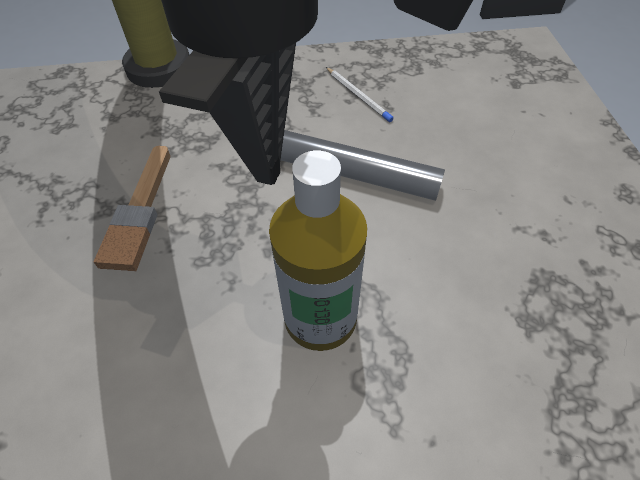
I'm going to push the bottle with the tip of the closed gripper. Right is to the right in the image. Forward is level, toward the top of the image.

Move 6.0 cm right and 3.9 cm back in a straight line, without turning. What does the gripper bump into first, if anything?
The bottle
